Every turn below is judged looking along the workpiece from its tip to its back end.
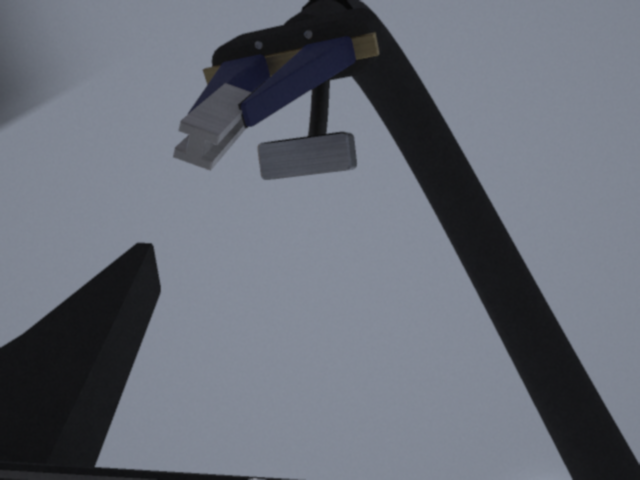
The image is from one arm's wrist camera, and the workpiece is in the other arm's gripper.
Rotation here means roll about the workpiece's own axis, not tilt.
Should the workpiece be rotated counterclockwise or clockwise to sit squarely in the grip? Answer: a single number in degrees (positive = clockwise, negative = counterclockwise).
-31.4
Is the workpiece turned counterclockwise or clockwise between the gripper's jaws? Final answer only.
Clockwise
